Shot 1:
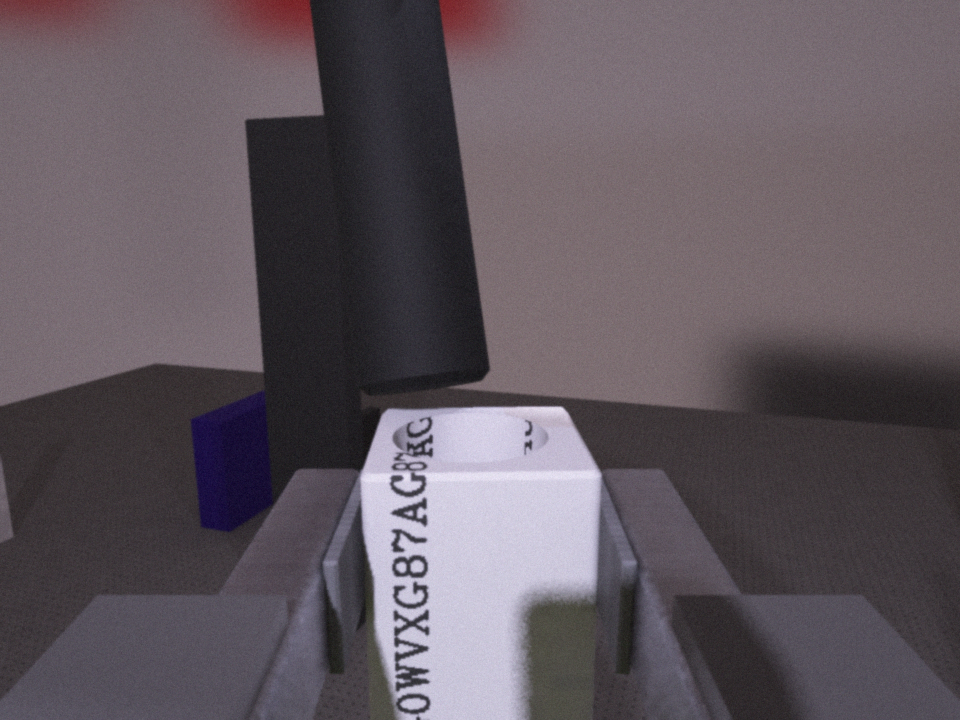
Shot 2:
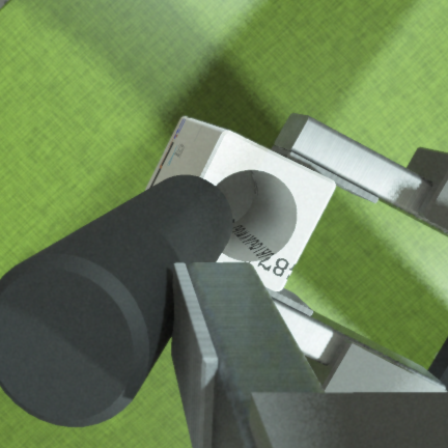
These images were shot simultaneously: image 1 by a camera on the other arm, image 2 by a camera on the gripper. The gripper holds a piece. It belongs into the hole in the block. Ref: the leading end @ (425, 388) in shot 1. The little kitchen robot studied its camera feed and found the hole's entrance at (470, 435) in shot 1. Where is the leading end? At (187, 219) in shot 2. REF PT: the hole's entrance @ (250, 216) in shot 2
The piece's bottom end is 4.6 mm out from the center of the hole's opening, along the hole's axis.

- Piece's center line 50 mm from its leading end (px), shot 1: (396, 162)
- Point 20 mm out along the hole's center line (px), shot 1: (470, 331)
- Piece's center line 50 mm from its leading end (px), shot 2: (152, 253)
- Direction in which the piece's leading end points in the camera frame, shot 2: [0.32, -0.09, 0.94]
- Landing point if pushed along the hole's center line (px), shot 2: (185, 216)
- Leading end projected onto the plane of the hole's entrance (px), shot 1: (426, 408)

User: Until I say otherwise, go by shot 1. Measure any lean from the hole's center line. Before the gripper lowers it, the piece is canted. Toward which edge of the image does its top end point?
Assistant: Left

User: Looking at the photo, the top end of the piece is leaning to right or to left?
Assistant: left

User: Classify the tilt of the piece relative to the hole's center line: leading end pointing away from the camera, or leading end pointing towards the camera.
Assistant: Towards

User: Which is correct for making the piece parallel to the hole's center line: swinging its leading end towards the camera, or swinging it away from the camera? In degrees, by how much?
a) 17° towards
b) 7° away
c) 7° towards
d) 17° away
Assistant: d

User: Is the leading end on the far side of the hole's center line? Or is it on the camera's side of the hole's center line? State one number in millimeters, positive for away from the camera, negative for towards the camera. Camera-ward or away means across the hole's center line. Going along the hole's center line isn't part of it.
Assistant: +18.7

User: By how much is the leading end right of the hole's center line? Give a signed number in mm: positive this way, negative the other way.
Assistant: -8.9

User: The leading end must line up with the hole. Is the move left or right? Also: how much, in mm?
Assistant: Right, 8.9 mm
